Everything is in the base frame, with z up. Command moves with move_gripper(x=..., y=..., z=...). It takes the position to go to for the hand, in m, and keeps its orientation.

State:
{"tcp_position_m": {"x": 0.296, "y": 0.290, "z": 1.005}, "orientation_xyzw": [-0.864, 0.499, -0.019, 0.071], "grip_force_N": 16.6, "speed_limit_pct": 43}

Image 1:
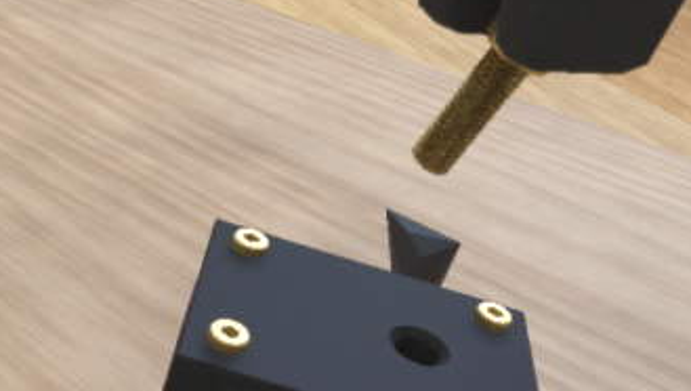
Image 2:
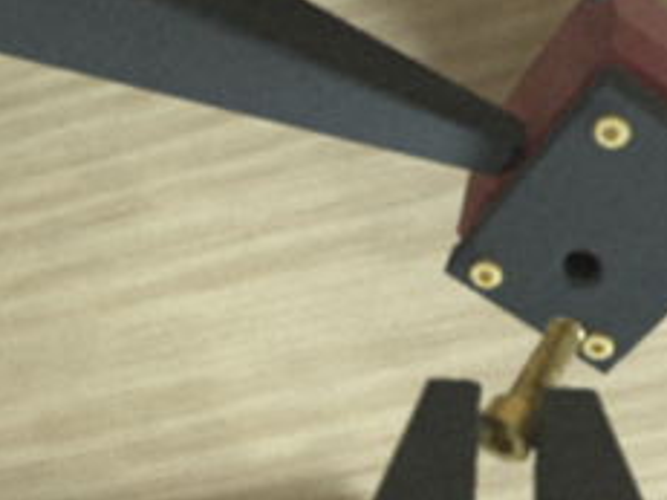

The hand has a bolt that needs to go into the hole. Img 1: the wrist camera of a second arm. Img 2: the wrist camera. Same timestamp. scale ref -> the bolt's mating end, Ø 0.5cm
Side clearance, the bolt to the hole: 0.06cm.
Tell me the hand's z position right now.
1.005 m

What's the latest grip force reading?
16.6 N

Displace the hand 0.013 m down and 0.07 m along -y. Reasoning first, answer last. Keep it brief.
Now at {"x": 0.296, "y": 0.290, "z": 1.005}
Move by {"x": 0.000, "y": -0.070, "z": -0.013}
x: 0.296 + 0.000 = 0.296
y: 0.290 - 0.070 = 0.220
z: 1.005 - 0.013 = 0.992
Answer: move_gripper(x=0.296, y=0.220, z=0.992)
